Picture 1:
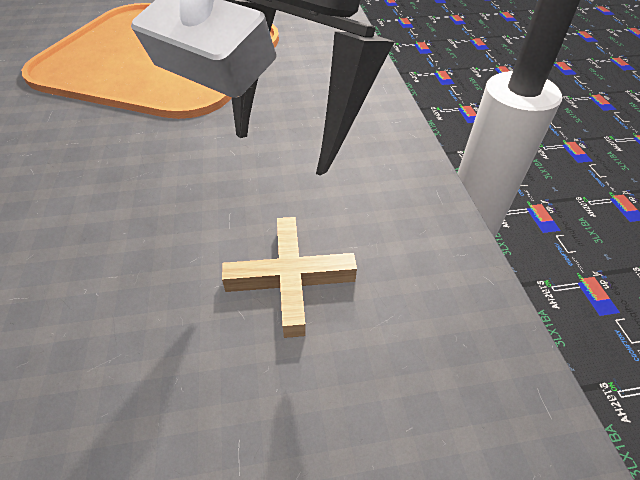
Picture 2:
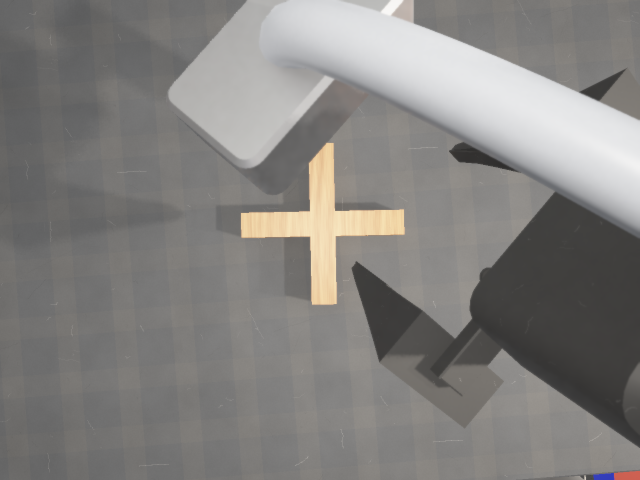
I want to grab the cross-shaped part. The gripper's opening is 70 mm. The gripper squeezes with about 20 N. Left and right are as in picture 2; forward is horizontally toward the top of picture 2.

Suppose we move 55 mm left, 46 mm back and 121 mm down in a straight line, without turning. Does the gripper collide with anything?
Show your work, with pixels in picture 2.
Path of the gripper's tip: [407, 211] to [304, 284]
Height above the table: 98 mm to -23 mm
After 93 mm, a finger hits the cross-shaped part at [368, 229].
Answer: Yes
